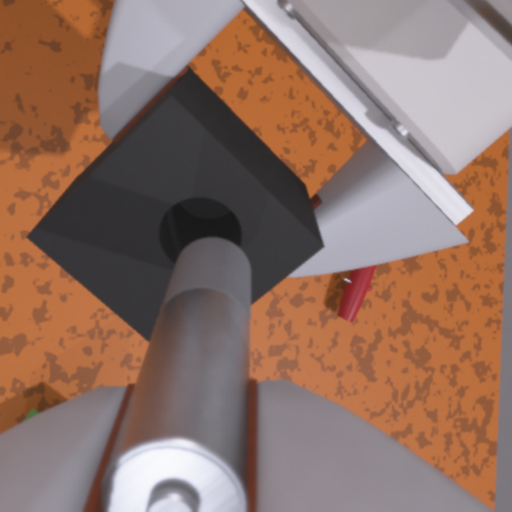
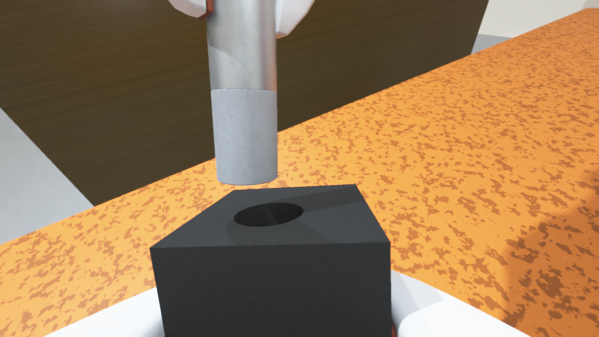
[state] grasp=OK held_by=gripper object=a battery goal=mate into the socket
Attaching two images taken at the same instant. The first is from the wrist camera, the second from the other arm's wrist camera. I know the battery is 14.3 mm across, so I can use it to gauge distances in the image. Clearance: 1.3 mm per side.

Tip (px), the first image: (213, 272)
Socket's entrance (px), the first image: (200, 235)
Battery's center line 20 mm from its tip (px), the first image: (203, 331)
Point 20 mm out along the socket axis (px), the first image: (191, 291)
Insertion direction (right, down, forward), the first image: [0.04, -0.30, 0.95]
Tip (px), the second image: (248, 178)
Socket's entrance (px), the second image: (269, 213)
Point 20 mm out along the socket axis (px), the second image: (261, 130)
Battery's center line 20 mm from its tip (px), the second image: (244, 91)
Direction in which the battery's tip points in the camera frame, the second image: [-0.01, 0.98, 0.21]
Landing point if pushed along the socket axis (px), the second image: (252, 213)
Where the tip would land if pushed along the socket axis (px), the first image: (215, 248)

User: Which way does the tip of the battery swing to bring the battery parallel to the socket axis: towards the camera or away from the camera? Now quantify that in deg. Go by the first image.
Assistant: 5 deg towards

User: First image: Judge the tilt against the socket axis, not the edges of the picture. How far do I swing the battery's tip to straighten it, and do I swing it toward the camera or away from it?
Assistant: 5°, toward the camera

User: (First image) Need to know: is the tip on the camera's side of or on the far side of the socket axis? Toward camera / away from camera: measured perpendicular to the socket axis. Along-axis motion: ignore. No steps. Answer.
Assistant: Far side

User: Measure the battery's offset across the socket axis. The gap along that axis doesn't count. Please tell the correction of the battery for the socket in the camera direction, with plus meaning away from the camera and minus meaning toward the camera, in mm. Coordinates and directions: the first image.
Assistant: -2.6 mm

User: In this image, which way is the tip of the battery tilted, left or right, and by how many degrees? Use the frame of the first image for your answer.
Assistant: Right, 2 degrees

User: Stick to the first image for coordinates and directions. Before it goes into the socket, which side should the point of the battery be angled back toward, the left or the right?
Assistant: It should be angled back toward the left.

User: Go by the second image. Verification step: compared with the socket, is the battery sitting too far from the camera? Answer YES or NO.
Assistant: YES

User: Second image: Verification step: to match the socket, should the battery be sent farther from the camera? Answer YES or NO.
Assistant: NO
